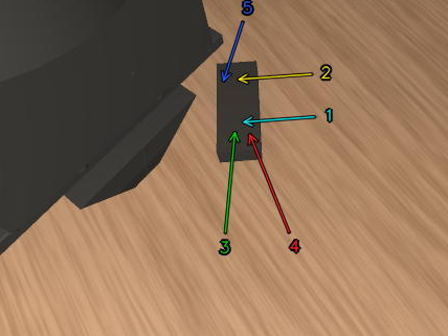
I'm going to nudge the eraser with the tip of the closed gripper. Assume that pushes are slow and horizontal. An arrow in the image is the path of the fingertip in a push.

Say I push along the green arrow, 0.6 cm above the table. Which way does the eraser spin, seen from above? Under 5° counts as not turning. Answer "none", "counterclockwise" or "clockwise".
none
